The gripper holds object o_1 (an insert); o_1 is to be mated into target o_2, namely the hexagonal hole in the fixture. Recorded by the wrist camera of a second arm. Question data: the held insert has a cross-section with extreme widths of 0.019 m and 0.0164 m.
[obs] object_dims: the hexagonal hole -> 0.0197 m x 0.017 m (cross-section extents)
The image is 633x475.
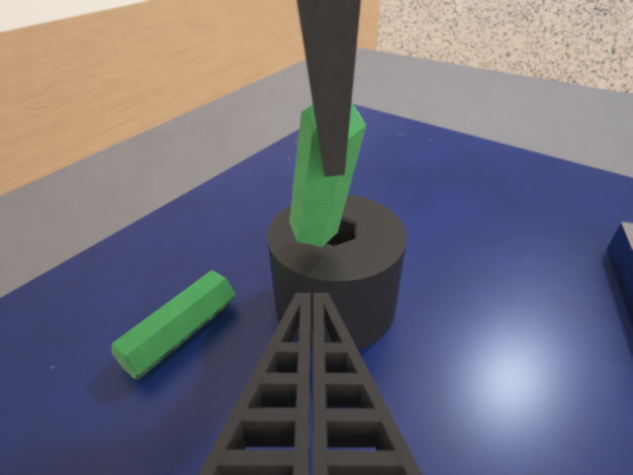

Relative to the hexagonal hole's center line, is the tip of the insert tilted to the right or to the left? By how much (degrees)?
Left, 8 deg

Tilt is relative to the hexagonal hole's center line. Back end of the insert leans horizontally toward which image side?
Right

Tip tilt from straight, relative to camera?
15° away from the camera.

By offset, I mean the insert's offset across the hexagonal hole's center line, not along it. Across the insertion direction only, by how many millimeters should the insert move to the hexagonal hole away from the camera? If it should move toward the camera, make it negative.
+11 mm

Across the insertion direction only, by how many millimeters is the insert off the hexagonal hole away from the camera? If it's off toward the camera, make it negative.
-11 mm

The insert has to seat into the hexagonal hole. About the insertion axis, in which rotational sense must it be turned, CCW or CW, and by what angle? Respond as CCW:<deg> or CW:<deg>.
CW:24

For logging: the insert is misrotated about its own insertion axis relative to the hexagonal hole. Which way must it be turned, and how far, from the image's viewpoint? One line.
clockwise 24 degrees

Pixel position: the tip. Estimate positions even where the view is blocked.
(313, 228)

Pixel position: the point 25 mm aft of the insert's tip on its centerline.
(321, 184)

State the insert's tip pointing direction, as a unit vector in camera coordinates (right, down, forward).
[-0.12, 0.58, 0.81]

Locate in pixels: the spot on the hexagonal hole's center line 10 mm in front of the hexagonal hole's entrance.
(334, 209)

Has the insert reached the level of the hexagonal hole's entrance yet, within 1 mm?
No

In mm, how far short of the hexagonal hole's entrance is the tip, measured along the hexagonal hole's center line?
9 mm

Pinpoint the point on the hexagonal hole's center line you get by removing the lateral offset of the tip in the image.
(334, 212)

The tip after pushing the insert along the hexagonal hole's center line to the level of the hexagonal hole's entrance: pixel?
(313, 245)

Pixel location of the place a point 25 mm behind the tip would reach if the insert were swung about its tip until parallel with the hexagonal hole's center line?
(311, 172)
